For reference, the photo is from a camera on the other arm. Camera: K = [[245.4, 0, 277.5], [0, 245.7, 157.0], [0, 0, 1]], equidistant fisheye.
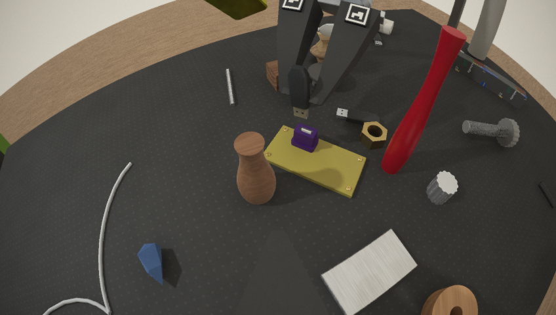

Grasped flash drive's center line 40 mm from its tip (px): [298, 76]
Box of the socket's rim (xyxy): [298, 126, 313, 134]

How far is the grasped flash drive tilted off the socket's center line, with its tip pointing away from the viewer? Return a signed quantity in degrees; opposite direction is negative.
-2
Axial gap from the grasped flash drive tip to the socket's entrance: 19 mm
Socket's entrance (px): [305, 130]
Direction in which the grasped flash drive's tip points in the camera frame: [0.11, 0.61, 0.78]
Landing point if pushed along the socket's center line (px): [300, 130]
